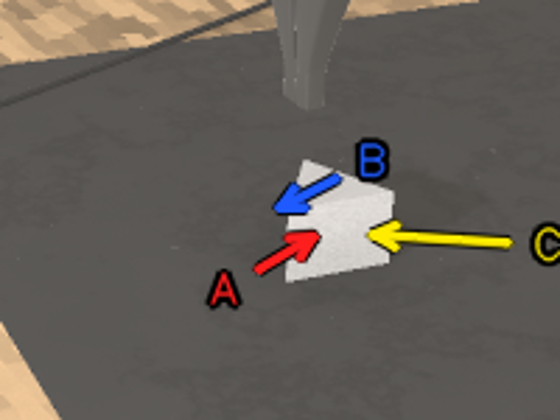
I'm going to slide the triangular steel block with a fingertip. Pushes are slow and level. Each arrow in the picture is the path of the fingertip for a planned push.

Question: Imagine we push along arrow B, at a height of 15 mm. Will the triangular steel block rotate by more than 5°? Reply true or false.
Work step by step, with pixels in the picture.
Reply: The push goes from (336, 178) to (280, 208).
In the picture, it goes mostly left.
The center of mass is at (327, 222).
The push's line passes above the center of mass.
Pushing left, above the center of mass, turns it counterclockwise.
Answer: true
